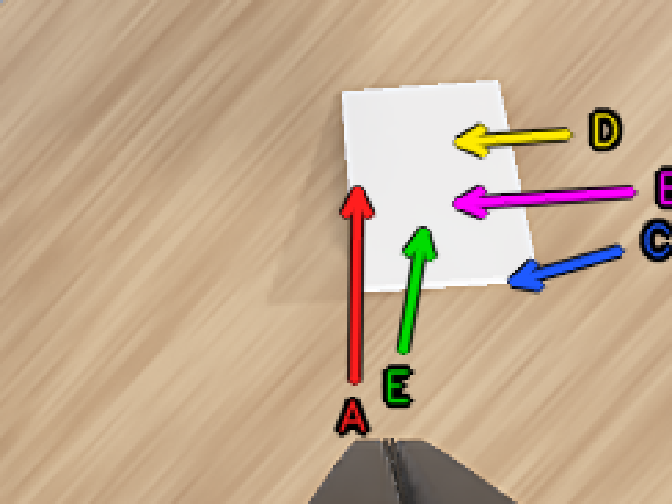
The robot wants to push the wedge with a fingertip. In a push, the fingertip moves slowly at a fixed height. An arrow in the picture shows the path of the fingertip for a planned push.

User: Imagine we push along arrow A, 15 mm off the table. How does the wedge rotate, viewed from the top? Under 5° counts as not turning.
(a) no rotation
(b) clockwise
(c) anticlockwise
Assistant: b
